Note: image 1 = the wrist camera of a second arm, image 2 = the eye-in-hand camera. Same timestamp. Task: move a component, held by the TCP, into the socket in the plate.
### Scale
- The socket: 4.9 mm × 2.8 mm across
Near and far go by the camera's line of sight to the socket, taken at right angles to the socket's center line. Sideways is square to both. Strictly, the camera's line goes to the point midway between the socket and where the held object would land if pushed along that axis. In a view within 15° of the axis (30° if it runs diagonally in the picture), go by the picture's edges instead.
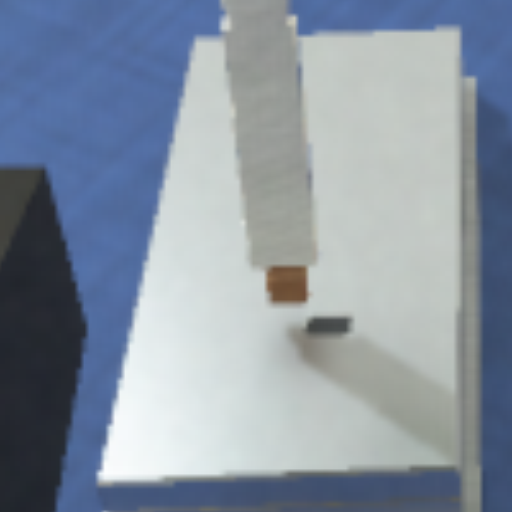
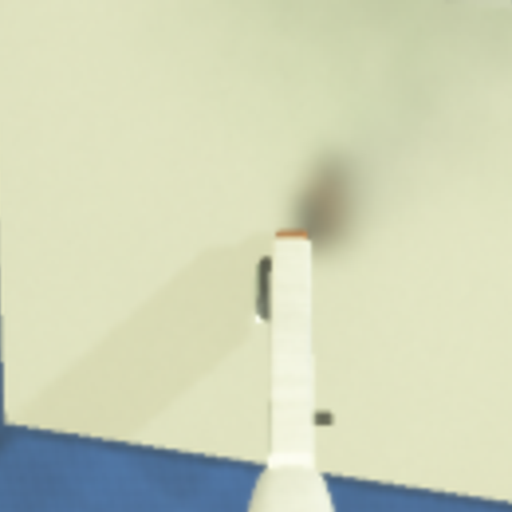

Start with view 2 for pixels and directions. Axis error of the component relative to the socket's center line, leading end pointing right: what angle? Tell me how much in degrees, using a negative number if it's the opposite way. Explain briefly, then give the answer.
Leading end at [290, 257]
30 mm back along its center line: [290, 483]
If it were straight, that would be at [190, 467]
The difference has a component of 96.8 px right
At about 16.77 px/mm, that's 96.8 / 16.77 = 5.8 mm
Its tail end leans asin(5.8 / 30) = 11° that way, so its leading end points left
Answer: -11

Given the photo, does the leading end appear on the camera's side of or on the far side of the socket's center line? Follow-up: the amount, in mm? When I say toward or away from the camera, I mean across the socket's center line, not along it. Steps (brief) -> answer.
View 2: leading end at [290, 257], socket at [275, 292]
View 1: leading end at [288, 299], socket at [328, 325]
Let g be the gap along the axis, d the offset away from view 2's camera, and s the offset to the right in view 2
s ≈ -0.1 mm
In view 2 it looks -2.6 mm out along the axis: 0.46 g + 0.89 d = -2.6
In view 1 it looks 3.4 mm out along the axis: 0.73 g - 0.35 d + 0.59 s = 3.4
Solving: g = 2.7 mm, d = -4.3 mm
Answer: 4.3 mm to the camera's side

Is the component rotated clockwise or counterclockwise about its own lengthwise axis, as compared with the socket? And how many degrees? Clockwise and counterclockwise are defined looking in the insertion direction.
3° counterclockwise
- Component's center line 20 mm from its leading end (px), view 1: [271, 136]
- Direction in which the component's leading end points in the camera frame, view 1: [0.03, 0.88, 0.48]
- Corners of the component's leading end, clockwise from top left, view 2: [274, 228], [306, 228], [306, 286], [275, 286]
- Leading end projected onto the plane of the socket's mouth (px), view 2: [298, 241]
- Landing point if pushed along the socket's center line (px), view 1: [291, 317]
